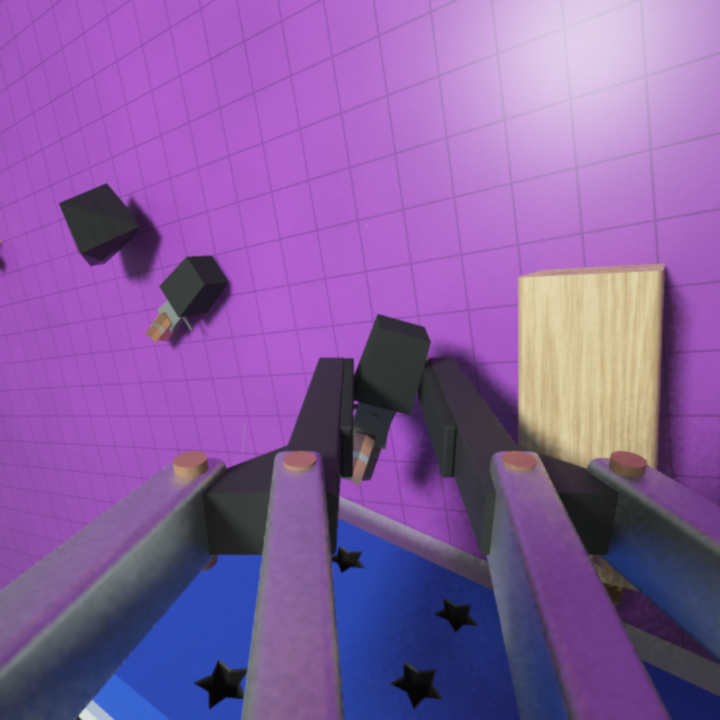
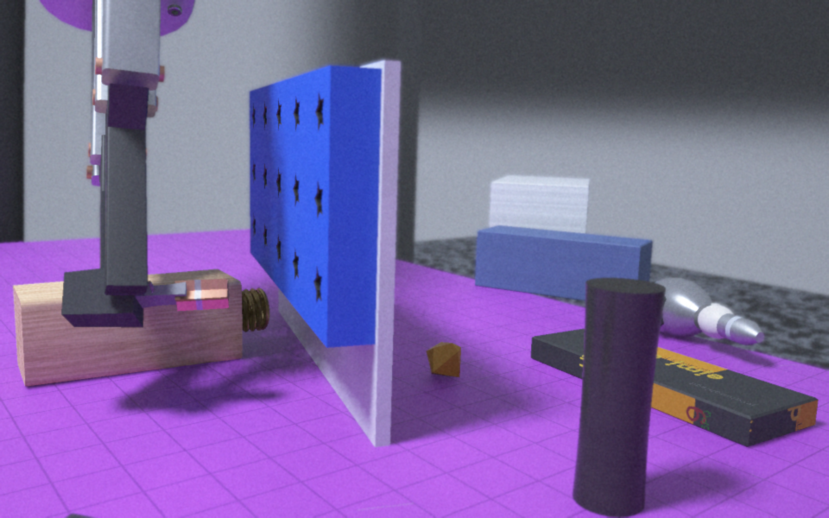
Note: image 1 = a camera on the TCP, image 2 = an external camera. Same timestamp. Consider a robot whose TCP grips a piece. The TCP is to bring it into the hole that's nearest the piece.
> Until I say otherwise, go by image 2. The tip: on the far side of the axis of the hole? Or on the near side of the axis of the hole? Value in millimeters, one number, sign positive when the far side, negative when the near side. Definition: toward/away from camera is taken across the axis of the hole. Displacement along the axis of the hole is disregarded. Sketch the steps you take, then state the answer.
Image 2: tip at (228, 291), hole at (295, 265)
Image 1: tip at (353, 476), hole at (346, 559)
Let g be the gap along the axis, d the offset away from image 2's camera, and s the offset downward in image 2
s ≈ 7.0 mm
In image 2 it looks 19.1 mm out along the axis: 0.98 g + 0.18 d = 19.1
In image 1 it looks -1.0 mm across the axis (right is positive): 0.96 d + 0.27 s = -1.0
Solving: g = 20.0 mm, d = -3.0 mm
Answer: -3.0
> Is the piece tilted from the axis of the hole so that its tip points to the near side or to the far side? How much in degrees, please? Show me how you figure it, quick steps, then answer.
If it were straight, the piece would be seen about 85° from end-on
It's seen about 94° from end-on
Its back end leans 94 - 85 = 9° to the far side, so its tip points to the near side
Answer: near side, 9 degrees
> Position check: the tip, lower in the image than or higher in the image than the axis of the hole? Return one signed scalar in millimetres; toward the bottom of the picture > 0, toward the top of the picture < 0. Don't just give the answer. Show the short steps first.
Tip at (228, 291), hole at (295, 265)
Gap along the axis ≈ 20.0 mm
Pushed straight in, it lands at (298, 288)
Its miss has a component of 24.0 px toward the bottom of the picture
Scale that way ≈ 3.42 px/mm
Offset = 24.0 / 3.42 = 7.0 mm
Answer: 7.0
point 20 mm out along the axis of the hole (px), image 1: (355, 492)
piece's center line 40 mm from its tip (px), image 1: (400, 335)
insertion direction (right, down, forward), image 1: [-0.11, 0.94, 0.32]
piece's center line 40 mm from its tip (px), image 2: (77, 299)
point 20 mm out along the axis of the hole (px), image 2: (226, 267)
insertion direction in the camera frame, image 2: [0.94, -0.03, 0.34]
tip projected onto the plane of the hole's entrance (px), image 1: (345, 540)
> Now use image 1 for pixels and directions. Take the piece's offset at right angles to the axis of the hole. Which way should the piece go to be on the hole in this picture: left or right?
right
